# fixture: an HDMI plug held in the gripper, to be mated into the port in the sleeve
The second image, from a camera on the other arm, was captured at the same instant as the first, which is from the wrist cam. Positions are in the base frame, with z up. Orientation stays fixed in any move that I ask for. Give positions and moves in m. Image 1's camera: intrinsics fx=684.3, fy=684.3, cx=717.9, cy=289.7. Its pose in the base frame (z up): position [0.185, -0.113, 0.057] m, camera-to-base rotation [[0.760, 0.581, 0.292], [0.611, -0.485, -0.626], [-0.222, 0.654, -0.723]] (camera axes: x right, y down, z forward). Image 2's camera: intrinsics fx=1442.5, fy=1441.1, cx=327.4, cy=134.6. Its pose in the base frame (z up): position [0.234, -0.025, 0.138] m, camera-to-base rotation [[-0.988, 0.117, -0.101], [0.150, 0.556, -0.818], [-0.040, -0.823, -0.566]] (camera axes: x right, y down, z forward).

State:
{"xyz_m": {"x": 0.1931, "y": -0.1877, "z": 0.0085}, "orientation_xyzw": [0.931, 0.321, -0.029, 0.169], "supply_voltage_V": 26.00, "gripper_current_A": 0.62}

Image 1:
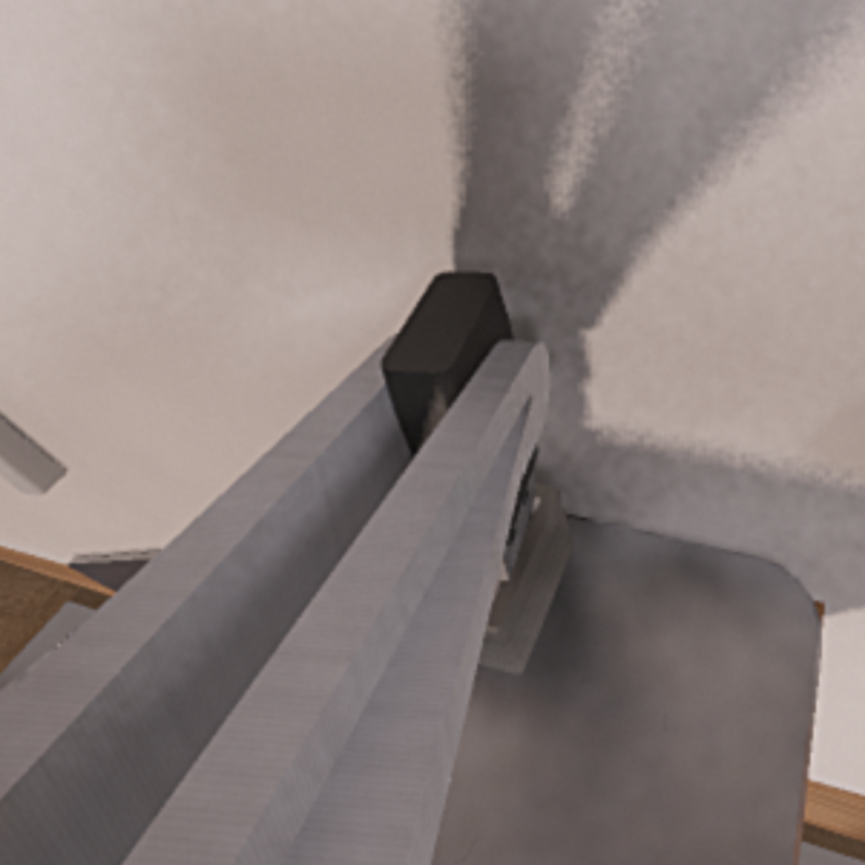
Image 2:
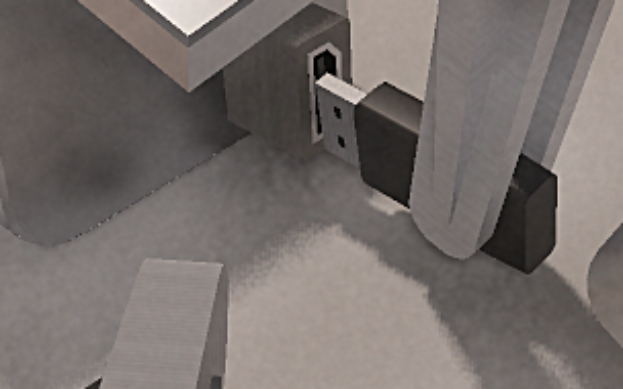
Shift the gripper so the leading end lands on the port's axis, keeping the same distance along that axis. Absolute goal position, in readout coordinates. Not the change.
{"x": 0.1911, "y": -0.1893, "z": 0.0092}
